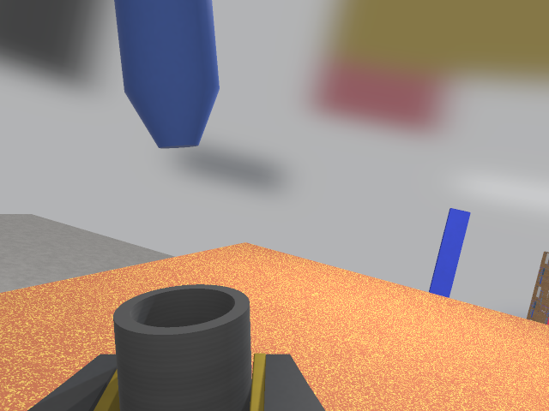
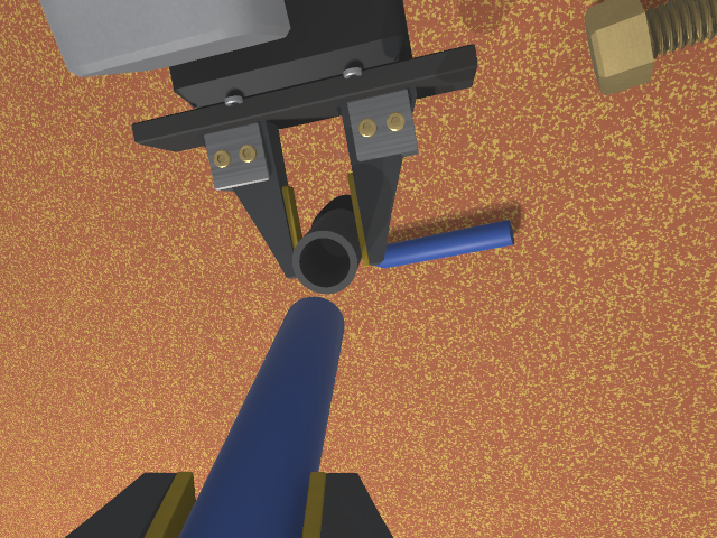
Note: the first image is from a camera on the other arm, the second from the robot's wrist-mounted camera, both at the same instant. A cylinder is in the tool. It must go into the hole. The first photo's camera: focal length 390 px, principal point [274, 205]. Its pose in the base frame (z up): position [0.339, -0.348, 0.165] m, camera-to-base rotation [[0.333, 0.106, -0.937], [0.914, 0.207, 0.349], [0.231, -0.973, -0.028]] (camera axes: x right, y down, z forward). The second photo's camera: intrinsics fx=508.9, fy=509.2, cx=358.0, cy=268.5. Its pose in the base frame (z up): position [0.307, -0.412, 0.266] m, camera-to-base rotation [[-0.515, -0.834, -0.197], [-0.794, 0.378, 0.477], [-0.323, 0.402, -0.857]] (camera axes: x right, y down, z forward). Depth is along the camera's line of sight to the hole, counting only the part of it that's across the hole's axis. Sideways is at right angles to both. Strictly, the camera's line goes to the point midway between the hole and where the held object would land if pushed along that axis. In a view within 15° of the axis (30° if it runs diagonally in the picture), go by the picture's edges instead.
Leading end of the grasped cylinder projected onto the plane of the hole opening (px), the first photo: [185, 291]
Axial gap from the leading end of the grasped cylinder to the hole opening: 22.2 mm
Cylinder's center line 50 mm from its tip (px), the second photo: [277, 438]
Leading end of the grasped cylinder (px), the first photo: [178, 146]
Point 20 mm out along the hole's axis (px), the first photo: [176, 161]
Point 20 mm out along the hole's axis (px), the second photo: [310, 286]
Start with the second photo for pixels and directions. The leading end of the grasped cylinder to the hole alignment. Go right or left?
Left
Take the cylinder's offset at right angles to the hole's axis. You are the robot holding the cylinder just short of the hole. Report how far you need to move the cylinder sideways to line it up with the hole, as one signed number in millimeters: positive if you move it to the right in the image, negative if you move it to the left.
-4.6 mm
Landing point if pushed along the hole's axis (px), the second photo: [332, 282]
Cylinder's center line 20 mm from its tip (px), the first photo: [164, 5]
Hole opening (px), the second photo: [324, 263]
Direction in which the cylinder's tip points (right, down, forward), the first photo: [0.07, 0.99, 0.11]
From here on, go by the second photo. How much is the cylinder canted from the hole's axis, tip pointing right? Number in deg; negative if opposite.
-3
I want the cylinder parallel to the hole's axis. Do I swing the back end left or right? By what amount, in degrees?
Left, 3°
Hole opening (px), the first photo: [183, 305]
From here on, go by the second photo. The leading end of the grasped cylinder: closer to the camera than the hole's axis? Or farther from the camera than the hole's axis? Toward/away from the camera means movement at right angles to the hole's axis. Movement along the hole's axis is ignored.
Farther
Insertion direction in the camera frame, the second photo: [0.10, -0.29, 0.95]
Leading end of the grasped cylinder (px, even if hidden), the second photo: [319, 311]
